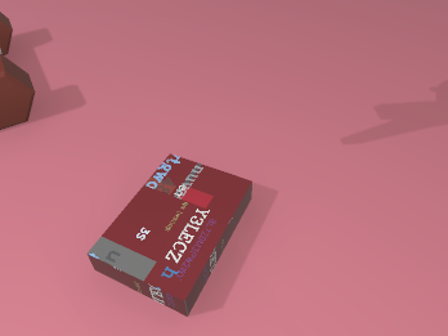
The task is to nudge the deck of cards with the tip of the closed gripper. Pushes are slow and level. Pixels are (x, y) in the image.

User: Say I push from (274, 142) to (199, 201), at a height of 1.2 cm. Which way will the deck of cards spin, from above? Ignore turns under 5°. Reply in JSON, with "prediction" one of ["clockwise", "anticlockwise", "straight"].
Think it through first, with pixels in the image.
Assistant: In the image, it goes mostly left.
The center of mass is at (177, 223).
The push's line passes through the center of mass.
Pushing left, through the center of mass, slides it with almost no turn.
Answer: {"prediction": "straight"}
